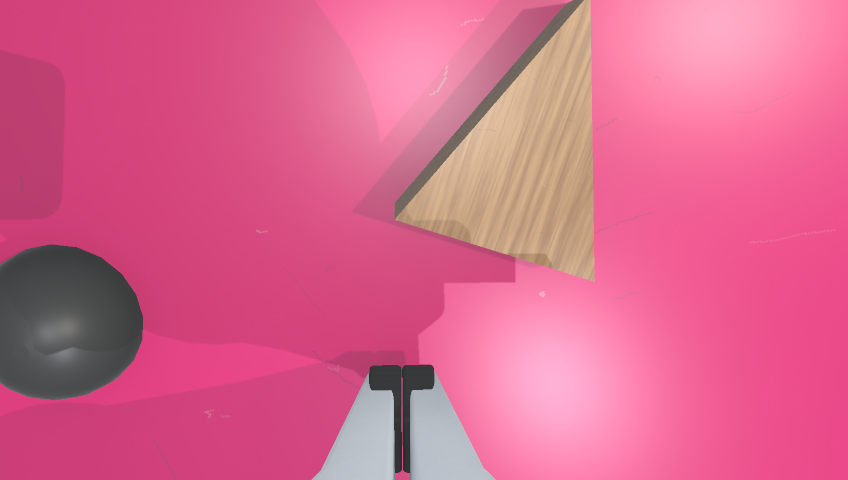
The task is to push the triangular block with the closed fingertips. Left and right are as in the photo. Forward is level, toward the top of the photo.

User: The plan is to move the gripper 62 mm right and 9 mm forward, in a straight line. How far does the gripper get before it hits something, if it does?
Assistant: All the way
